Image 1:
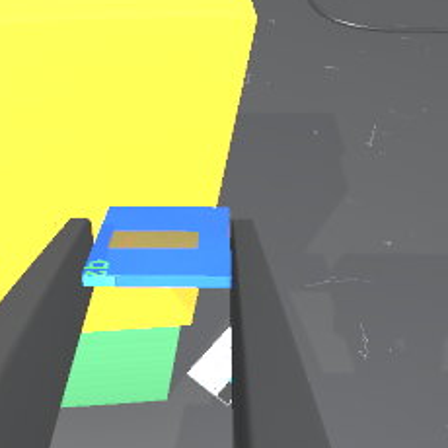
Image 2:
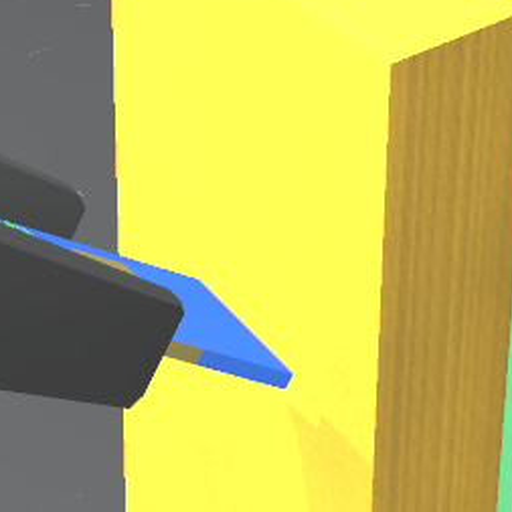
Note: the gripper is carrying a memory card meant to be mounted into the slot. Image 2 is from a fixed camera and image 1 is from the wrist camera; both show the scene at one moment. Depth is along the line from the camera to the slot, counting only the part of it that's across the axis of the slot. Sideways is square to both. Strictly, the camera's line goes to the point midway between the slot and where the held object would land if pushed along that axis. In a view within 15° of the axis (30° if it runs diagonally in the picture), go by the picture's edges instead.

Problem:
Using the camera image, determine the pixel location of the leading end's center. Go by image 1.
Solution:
(168, 211)
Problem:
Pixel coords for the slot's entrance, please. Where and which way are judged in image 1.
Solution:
(112, 220)
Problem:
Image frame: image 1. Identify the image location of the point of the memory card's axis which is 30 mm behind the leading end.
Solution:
(156, 276)
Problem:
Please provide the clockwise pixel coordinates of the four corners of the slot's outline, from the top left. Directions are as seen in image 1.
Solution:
(54, 218), (169, 212), (168, 222), (55, 228)
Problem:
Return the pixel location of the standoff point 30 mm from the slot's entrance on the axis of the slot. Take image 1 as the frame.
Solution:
(122, 339)
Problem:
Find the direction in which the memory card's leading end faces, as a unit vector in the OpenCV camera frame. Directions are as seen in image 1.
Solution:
[0.02, -0.45, 0.90]
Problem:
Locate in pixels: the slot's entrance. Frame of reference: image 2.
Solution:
(254, 360)
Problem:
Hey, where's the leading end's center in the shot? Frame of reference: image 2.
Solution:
(241, 332)
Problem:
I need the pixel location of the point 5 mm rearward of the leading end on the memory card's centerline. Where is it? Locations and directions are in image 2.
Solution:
(208, 323)
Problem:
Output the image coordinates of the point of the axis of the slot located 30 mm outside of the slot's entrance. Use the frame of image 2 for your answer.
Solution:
(56, 449)
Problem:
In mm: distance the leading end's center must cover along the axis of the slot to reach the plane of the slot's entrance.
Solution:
10.0 mm
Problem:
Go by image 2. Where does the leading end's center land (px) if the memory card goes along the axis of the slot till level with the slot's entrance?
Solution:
(308, 303)
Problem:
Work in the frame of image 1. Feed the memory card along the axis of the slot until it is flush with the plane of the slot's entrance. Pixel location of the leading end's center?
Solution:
(163, 172)
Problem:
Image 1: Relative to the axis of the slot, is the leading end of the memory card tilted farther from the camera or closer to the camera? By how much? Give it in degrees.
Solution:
Farther, 34 degrees
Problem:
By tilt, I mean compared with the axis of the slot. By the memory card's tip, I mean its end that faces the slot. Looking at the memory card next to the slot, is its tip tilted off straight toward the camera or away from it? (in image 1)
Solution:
Its tip is tilted off away from the camera.
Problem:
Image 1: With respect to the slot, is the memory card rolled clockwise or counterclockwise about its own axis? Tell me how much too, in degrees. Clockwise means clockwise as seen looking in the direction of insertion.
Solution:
Counterclockwise, 4 degrees
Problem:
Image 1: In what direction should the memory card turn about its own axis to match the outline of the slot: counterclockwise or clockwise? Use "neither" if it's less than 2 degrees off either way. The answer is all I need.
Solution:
Clockwise
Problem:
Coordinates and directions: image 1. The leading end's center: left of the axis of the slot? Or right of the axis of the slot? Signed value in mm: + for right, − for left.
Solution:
12.2
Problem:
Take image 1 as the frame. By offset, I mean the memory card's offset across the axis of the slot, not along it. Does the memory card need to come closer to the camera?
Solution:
No.
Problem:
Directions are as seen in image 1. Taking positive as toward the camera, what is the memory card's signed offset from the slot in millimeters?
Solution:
+14.9 mm
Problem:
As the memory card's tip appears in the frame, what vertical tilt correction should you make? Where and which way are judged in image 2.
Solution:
Tip tilted up
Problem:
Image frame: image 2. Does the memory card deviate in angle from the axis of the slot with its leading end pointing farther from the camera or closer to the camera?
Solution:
Farther
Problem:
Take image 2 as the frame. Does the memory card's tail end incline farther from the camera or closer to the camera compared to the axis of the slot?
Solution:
Closer
